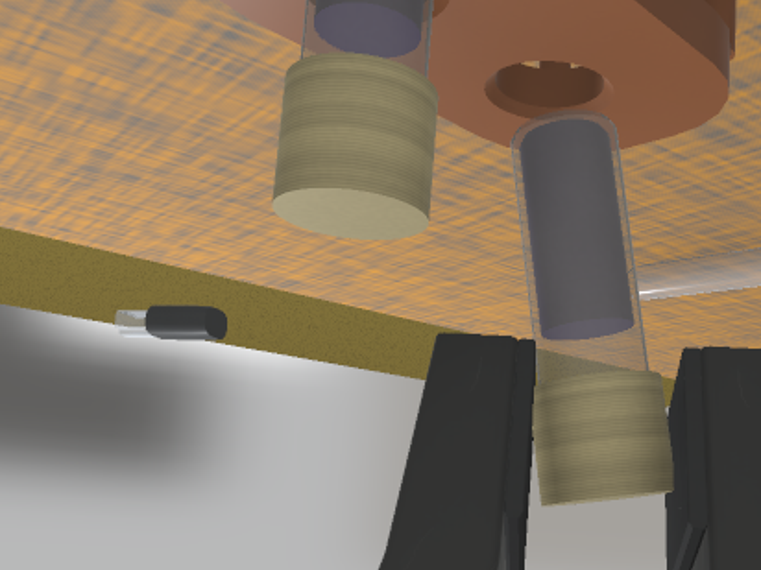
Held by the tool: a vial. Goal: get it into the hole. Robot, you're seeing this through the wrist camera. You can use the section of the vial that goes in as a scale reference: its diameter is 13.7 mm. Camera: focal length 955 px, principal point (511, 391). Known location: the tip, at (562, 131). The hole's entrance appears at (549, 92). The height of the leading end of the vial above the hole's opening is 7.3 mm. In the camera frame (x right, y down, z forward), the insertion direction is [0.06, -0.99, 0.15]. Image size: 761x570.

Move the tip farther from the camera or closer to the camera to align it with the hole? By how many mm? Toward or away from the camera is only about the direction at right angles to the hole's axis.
Farther, 4 mm
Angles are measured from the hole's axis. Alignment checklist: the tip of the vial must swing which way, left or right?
right
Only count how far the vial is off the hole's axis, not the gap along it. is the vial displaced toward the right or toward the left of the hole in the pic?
toward the right
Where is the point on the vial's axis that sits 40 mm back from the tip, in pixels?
(601, 438)
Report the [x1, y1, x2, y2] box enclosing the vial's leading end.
[515, 109, 610, 151]
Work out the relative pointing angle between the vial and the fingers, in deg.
27.3°
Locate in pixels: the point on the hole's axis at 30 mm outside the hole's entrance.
(536, 310)
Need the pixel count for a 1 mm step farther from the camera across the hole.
3.4
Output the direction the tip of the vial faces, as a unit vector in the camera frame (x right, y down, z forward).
[-0.11, -0.98, 0.15]
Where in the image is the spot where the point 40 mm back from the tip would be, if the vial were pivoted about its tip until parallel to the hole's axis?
(545, 440)
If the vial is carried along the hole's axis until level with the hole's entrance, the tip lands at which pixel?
(565, 77)
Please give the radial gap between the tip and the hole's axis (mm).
5 mm
